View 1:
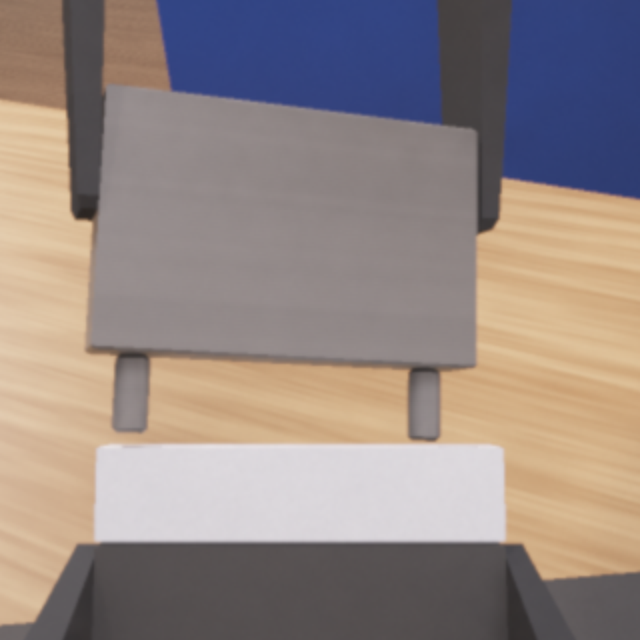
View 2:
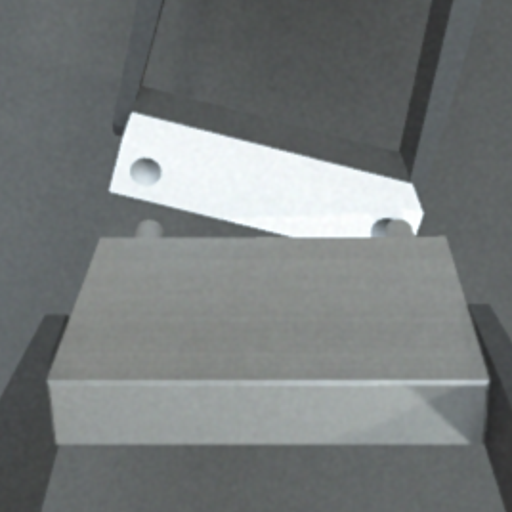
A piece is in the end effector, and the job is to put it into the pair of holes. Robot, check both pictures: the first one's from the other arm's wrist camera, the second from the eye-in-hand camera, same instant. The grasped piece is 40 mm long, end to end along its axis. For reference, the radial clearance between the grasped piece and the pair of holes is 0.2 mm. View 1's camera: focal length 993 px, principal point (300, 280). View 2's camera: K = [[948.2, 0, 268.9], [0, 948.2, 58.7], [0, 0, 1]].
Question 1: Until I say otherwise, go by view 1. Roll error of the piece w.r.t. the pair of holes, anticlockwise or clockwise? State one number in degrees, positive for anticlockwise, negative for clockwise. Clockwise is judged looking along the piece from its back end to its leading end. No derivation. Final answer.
16.8
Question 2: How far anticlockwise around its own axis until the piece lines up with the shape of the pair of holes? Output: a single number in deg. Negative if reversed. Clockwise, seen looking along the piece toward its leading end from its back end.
-16.8
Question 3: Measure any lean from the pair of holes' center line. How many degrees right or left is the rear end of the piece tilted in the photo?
1.6° right.
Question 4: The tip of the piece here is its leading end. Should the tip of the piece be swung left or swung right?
It should be swung right.
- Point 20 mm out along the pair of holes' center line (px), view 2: (268, 271)
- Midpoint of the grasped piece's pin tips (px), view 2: (273, 230)
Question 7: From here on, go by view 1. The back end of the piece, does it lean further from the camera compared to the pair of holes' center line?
Yes
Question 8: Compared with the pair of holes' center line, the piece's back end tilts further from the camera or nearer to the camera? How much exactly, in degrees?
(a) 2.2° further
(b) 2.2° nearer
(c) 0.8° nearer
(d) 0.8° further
a
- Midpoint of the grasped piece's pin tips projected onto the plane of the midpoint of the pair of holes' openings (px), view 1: (282, 445)
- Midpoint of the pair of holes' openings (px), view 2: (267, 202)
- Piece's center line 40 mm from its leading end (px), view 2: (267, 412)
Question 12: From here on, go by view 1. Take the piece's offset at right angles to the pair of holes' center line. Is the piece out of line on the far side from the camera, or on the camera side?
On the far side from the camera, 4 mm.
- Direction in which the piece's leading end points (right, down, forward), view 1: [-0.03, 0.99, -0.16]
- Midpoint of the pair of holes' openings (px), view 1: (299, 446)
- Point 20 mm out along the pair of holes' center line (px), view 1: (299, 277)
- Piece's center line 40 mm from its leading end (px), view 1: (292, 120)
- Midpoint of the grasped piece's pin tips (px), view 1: (282, 437)
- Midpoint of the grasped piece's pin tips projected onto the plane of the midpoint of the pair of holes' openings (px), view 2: (273, 227)
